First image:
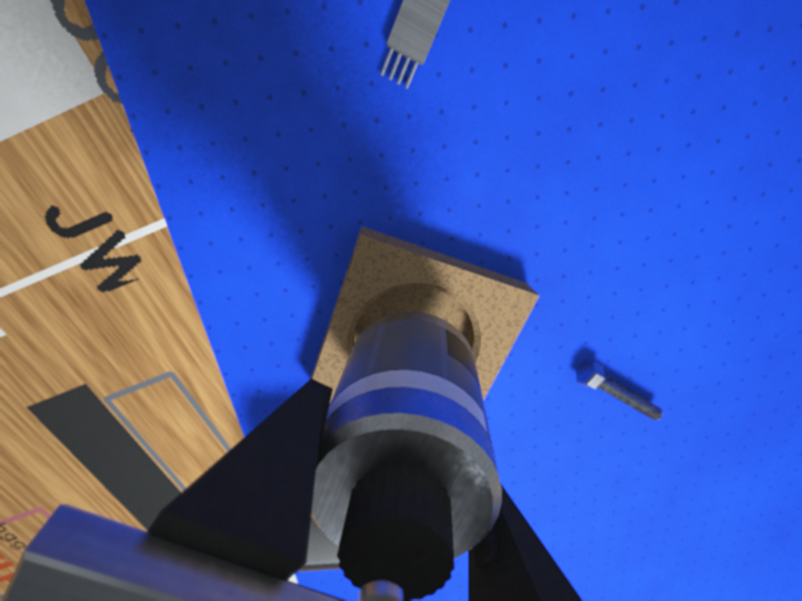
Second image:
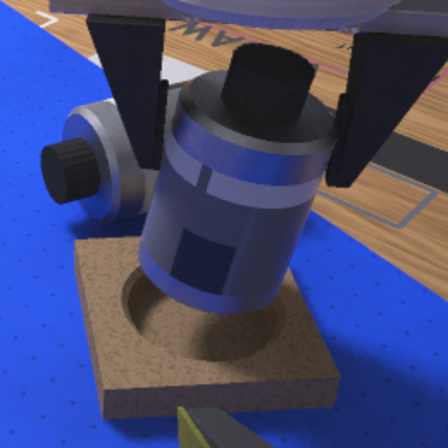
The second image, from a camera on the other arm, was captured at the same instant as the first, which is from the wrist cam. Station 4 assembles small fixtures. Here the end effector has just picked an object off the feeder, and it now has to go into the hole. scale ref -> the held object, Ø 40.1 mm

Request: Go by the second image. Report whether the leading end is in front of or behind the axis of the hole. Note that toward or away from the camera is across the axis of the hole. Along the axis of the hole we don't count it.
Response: Behind

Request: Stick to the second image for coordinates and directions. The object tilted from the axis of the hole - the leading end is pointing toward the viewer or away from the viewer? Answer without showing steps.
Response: Toward
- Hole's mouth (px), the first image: (414, 345)
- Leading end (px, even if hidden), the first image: (412, 366)
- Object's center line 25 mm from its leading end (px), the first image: (408, 413)
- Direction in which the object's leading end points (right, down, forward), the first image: [0.07, -0.35, 0.93]
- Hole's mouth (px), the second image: (202, 302)
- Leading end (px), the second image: (206, 270)
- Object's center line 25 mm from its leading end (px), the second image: (229, 199)
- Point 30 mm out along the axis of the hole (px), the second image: (213, 219)
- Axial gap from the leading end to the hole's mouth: 10 mm
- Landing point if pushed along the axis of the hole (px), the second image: (203, 296)
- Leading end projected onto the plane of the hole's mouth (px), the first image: (409, 351)

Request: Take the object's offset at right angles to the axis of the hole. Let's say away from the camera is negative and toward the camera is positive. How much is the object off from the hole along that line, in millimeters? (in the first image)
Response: -2 mm

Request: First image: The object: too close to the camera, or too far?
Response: Too far
